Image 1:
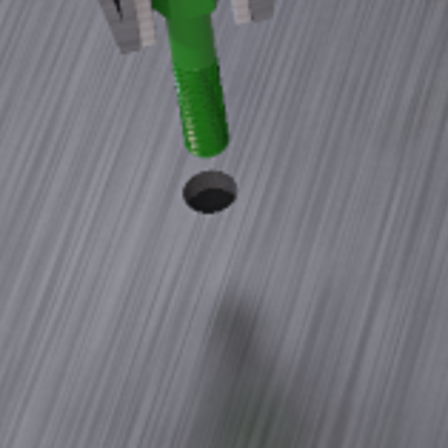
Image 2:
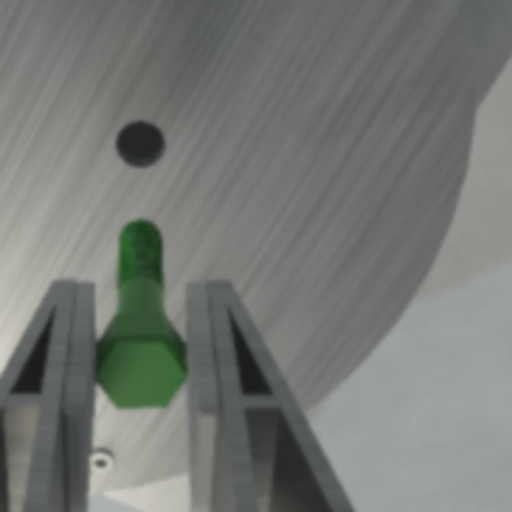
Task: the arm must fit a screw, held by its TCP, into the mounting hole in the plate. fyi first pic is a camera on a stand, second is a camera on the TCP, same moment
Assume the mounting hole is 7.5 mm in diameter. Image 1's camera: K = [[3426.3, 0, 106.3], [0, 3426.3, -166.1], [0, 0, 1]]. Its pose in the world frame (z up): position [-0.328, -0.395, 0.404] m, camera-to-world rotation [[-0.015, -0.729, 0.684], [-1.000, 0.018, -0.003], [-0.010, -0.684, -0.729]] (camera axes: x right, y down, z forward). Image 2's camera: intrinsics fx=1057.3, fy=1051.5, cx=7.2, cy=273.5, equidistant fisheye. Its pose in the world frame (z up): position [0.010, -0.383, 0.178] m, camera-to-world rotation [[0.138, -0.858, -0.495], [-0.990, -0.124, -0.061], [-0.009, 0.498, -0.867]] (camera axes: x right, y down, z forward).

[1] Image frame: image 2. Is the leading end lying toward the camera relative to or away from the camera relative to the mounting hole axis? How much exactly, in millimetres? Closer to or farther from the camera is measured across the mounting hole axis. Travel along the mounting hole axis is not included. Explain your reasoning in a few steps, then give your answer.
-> Image 2: leading end at (140, 237), mounting hole at (140, 144)
Image 1: leading end at (207, 141), mounting hole at (210, 191)
Let g be the gap along the axis, d the offset away from image 2's camera, and s the offset to the right in image 2
s ≈ -0.2 mm
In image 2 it looks 12.5 mm out along the axis: 0.34 g + 0.94 d = 12.5
In image 1 it looks 6.5 mm out along the axis: 0.63 g - 0.77 d + 0.09 s = 6.5
Solving: g = 18.4 mm, d = 6.6 mm
Final answer: Away, 6.6 mm
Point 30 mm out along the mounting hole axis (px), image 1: (187, 45)
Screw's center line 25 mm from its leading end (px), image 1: (187, 13)
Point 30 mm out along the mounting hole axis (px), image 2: (141, 228)
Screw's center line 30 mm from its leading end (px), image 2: (140, 353)
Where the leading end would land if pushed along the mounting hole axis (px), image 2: (140, 186)
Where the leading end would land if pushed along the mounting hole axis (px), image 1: (220, 229)
